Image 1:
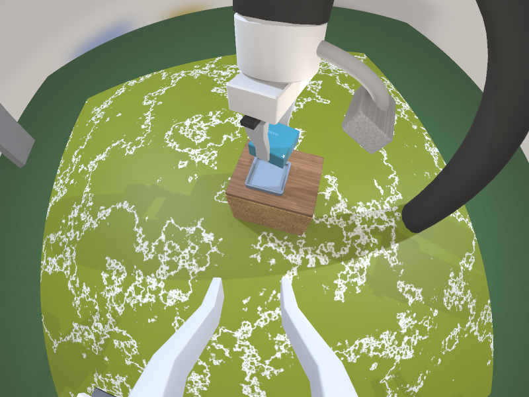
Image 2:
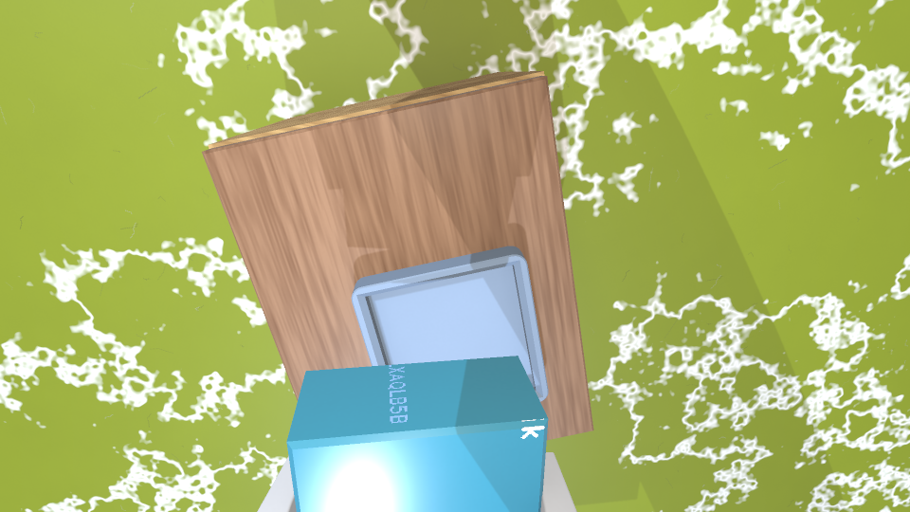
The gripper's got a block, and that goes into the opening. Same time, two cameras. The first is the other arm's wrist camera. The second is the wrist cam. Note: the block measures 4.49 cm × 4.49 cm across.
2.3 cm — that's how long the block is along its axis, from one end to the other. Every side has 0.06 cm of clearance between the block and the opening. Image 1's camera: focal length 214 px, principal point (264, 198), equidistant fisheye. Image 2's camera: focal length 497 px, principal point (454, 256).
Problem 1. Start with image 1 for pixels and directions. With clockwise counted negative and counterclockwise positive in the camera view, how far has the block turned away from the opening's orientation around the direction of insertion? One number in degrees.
-12°
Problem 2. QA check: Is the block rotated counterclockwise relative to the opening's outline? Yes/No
No
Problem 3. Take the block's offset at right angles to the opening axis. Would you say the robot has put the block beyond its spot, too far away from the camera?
Yes
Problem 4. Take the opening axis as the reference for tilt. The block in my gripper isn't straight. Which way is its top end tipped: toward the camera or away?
Toward the camera.
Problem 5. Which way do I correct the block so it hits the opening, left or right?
left
